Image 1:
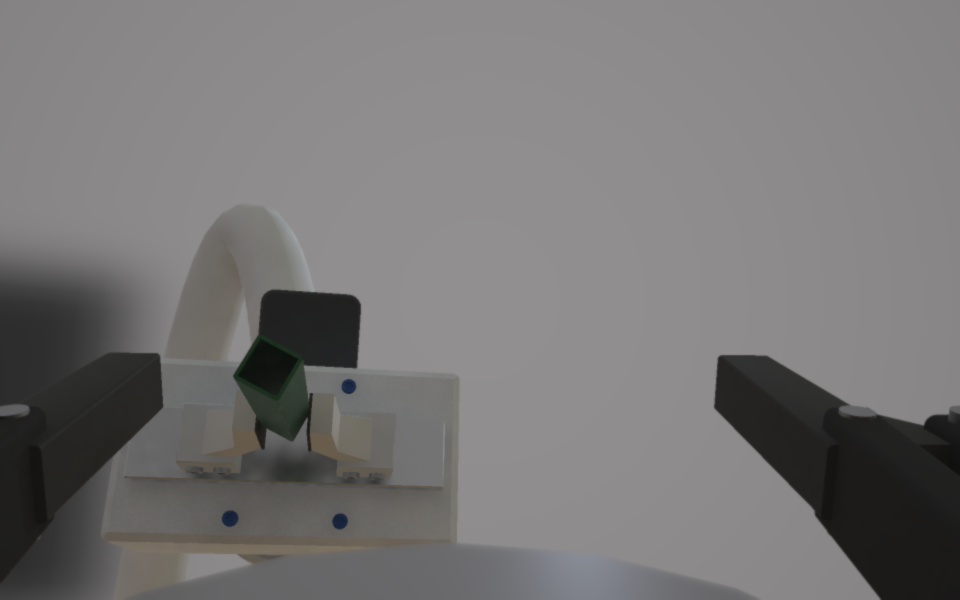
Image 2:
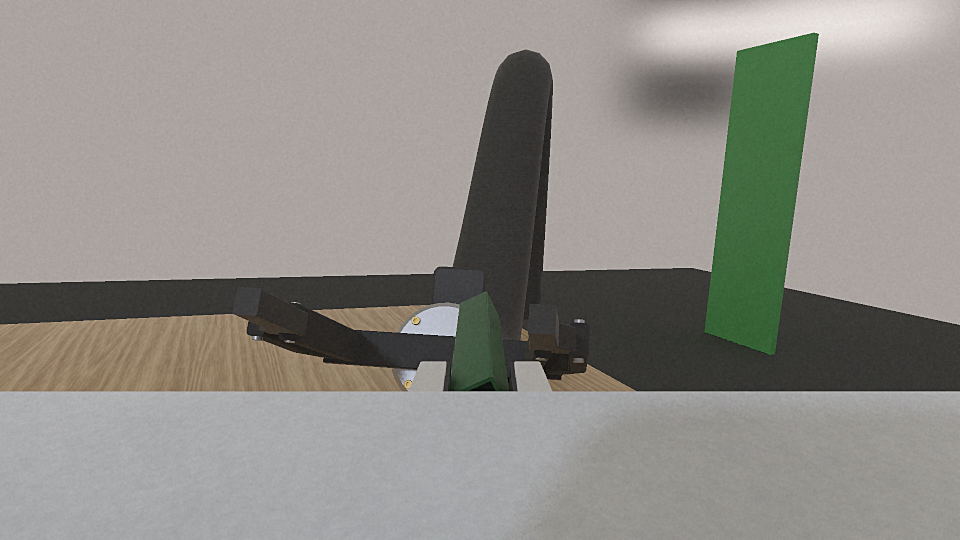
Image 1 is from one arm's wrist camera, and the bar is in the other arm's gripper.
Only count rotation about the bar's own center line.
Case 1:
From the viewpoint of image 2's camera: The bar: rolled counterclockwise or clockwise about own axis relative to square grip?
counterclockwise
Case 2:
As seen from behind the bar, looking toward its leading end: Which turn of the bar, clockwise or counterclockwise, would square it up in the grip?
clockwise
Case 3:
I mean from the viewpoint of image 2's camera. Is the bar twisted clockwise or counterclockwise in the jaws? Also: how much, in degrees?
counterclockwise, 25.4°
